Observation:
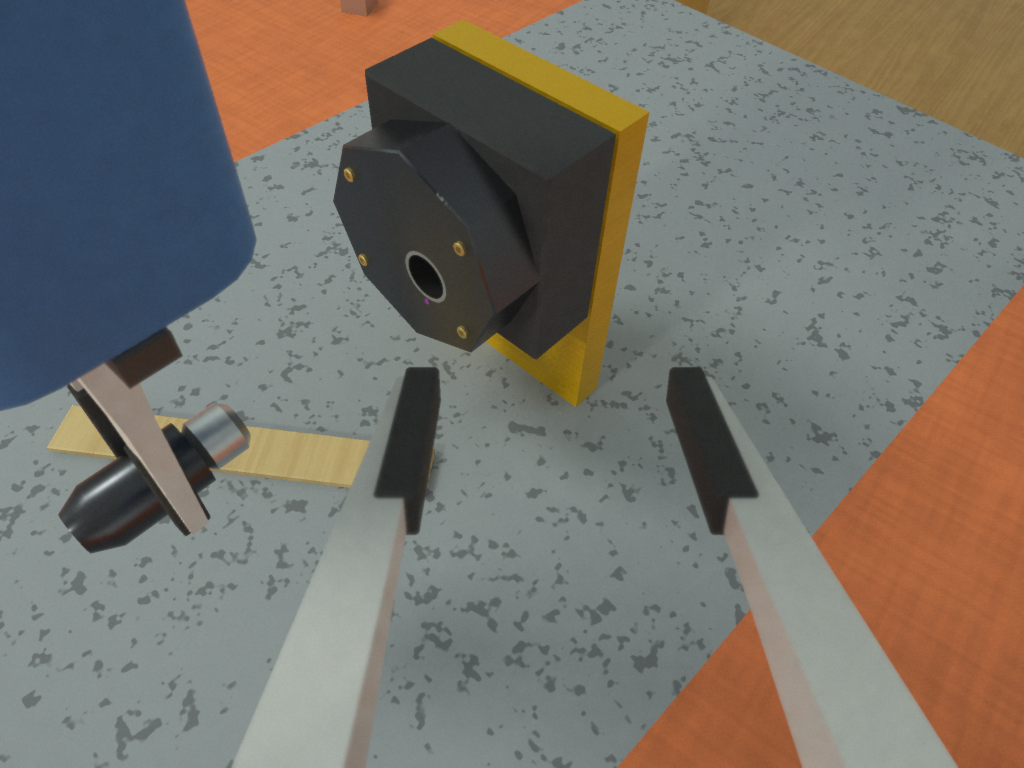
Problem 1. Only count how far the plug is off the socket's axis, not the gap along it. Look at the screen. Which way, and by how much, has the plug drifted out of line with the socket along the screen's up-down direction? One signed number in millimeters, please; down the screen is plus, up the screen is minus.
+3.4 mm
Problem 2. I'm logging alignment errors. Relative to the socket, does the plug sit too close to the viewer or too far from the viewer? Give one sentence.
It sits too far from the viewer.
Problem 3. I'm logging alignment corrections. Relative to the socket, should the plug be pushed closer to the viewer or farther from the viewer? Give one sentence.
It should be pushed closer to the viewer.
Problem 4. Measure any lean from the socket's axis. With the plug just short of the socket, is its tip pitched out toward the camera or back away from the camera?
Out toward the camera
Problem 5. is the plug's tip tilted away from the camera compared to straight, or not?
no
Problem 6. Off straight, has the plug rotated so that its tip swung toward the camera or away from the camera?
Toward the camera
